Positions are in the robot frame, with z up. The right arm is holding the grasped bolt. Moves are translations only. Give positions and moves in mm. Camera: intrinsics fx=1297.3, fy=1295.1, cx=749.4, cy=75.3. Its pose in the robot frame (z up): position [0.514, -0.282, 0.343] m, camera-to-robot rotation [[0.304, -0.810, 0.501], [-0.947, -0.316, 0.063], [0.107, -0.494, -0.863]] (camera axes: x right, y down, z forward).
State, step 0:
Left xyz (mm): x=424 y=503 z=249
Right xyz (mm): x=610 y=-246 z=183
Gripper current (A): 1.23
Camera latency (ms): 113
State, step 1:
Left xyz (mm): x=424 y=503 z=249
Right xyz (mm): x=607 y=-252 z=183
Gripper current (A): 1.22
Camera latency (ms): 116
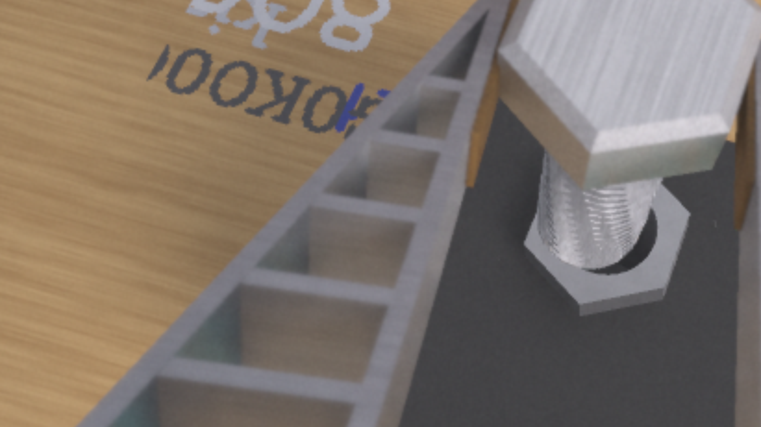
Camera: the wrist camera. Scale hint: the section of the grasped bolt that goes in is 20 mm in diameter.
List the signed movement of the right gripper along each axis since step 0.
x=-3 y=-6 z=0
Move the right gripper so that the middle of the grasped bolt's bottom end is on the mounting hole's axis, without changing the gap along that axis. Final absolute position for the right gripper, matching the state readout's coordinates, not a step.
x=620 y=-251 z=183
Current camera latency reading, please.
116 ms
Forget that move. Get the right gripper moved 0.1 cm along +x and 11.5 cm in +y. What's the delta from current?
x=1 y=115 z=0
